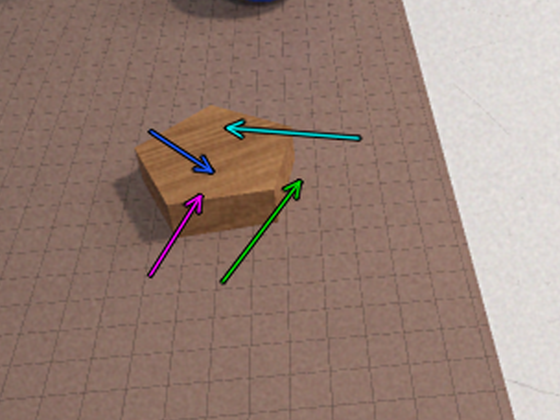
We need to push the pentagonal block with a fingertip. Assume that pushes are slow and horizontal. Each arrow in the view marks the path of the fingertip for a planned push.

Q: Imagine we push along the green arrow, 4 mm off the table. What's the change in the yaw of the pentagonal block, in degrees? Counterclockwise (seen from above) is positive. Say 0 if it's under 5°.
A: 36
